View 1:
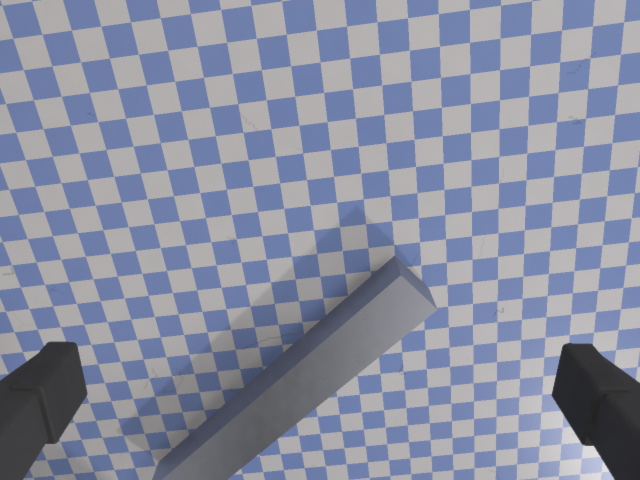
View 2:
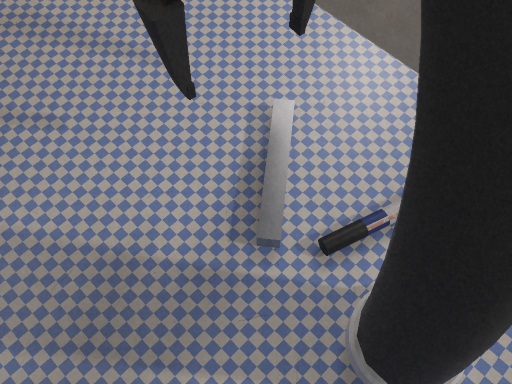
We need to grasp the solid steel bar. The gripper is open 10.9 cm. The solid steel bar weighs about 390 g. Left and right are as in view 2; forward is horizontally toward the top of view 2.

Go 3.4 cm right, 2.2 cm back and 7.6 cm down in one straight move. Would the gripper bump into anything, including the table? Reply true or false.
false
